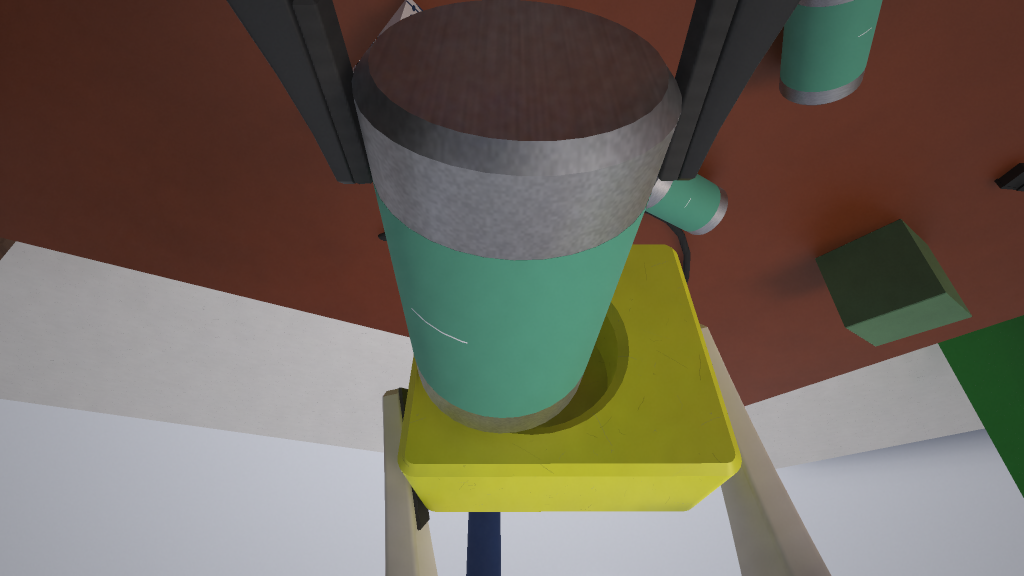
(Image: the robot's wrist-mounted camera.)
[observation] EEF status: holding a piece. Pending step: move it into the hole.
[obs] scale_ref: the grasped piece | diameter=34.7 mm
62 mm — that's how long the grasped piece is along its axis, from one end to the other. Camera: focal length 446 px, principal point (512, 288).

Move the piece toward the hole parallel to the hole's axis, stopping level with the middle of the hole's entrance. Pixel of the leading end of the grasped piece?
(501, 359)
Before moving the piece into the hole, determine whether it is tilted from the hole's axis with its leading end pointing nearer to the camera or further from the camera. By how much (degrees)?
0 degrees
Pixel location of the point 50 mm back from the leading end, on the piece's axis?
(513, 155)
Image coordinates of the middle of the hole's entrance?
(529, 337)
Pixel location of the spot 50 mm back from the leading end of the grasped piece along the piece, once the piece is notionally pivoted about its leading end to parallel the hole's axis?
(488, 154)
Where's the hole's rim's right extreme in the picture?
(618, 336)
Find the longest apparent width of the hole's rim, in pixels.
180 px
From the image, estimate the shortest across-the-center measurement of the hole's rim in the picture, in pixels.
153 px
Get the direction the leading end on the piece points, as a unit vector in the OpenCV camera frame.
[-0.05, 0.62, 0.78]
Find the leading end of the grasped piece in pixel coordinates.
(501, 356)
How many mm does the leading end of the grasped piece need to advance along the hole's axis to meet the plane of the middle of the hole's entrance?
1.1 mm
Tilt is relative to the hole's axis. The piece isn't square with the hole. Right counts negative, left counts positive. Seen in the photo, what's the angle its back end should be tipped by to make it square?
4°
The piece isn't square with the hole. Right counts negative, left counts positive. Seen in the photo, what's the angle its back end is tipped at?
-4°
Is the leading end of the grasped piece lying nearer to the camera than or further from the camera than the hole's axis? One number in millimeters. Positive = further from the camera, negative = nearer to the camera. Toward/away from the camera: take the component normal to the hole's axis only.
-5.3
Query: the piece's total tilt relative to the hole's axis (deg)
4 degrees
